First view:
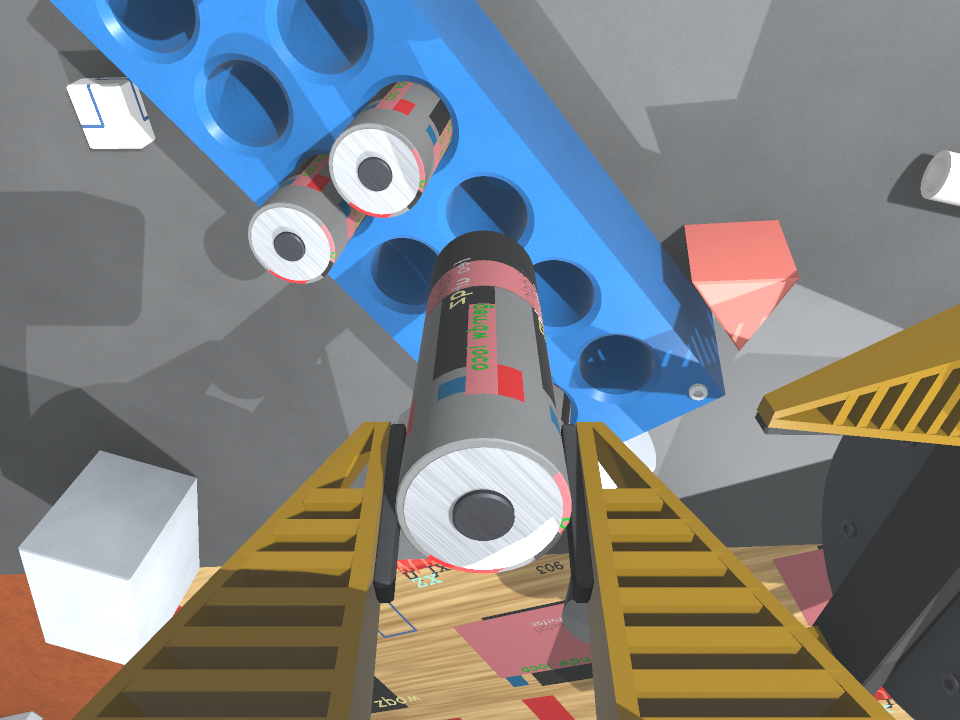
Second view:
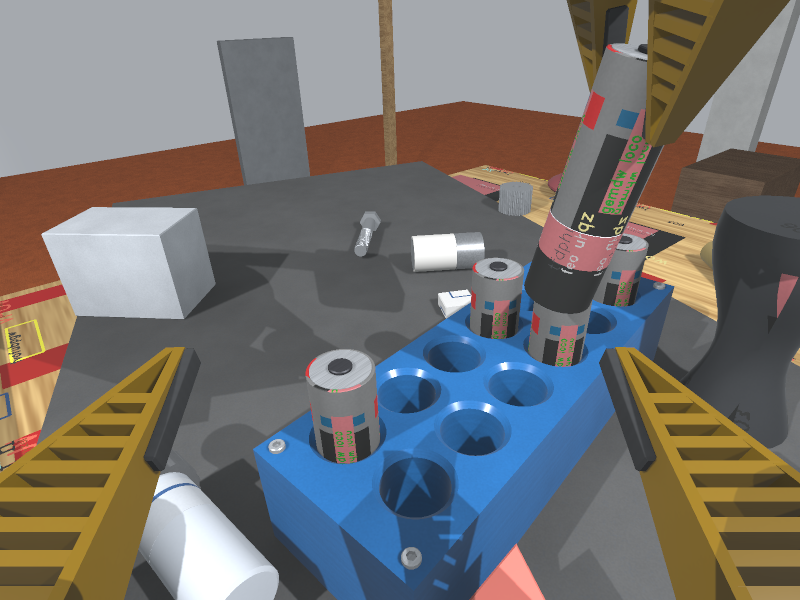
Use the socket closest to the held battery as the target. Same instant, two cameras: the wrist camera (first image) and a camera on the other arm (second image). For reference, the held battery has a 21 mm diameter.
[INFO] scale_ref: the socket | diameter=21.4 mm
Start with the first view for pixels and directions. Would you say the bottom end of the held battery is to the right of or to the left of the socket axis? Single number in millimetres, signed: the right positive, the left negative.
4.1
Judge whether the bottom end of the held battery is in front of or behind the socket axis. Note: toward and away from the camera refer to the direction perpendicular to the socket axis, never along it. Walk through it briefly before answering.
The first view: tip at [483, 278], socket at [485, 218]
The second view: tip at [556, 293], socket at [518, 382]
Let g be the gap along the axis, d the offset away from the first view's camera, and s the offset to the right in the first view
s ≈ 4.1 mm
In the first view it looks 11.4 mm out along the axis: 0.46 g + 0.89 d - 0.02 s = 11.4
In the second view it looks 29.7 mm out along the axis: 0.78 g - 0.07 d - 0.62 s = 29.7
Solving: g = 40.6 mm, d = -8.1 mm
Answer: in front
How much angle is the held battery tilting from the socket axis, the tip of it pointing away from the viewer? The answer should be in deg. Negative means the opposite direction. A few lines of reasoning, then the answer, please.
If it were straight, the held battery would be seen about 32° from end-on
It's seen about 23° from end-on
Its rear end leans 32 - 23 = 9° toward the viewer, so its tip points away from the viewer
Answer: 9
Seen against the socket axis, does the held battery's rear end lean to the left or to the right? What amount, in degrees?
right, 7°
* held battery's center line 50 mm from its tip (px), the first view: [483, 417]
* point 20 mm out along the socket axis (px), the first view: [471, 256]
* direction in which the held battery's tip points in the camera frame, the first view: [0.00, -0.49, 0.87]
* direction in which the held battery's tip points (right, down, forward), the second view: [-0.12, 0.78, 0.61]
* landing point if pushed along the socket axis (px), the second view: [541, 392]
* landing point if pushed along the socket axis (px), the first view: [509, 196]
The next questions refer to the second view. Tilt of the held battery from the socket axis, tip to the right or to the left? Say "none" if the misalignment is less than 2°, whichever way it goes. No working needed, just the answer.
left
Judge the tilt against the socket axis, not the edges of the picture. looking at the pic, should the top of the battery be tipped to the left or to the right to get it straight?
left
